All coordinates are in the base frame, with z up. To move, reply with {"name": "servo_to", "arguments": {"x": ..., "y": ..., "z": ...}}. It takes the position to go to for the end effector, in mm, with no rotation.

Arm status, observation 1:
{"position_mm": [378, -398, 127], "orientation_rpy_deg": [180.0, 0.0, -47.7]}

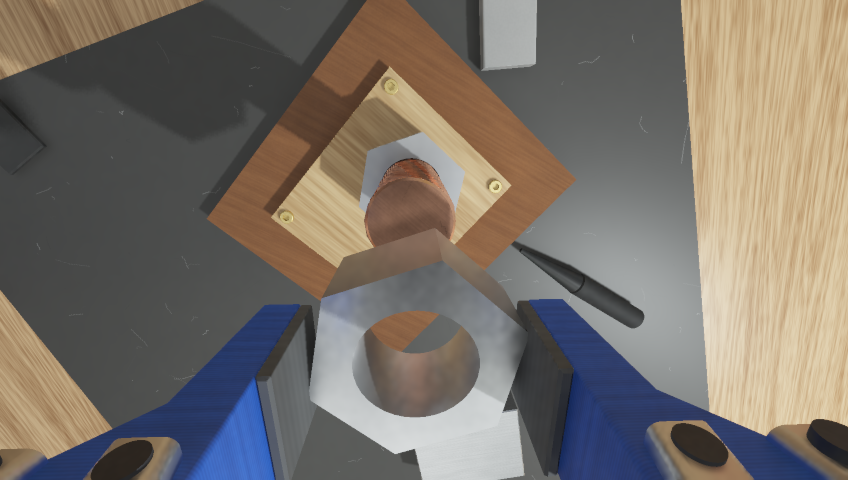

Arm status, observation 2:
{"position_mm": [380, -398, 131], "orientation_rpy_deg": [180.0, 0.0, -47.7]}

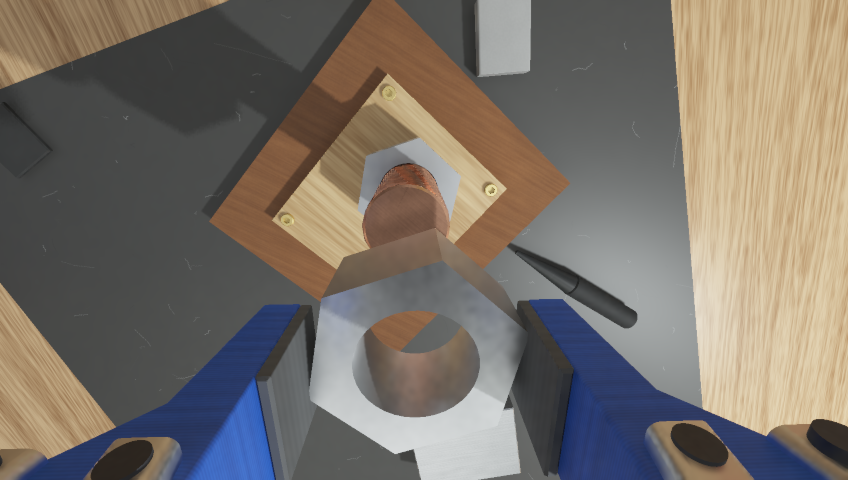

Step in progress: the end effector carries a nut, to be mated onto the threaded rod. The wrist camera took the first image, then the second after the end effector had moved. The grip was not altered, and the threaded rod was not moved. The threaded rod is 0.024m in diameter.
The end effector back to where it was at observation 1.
{"name": "servo_to", "arguments": {"x": 378, "y": -398, "z": 127}}
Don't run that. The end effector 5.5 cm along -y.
{"name": "servo_to", "arguments": {"x": 380, "y": -453, "z": 131}}
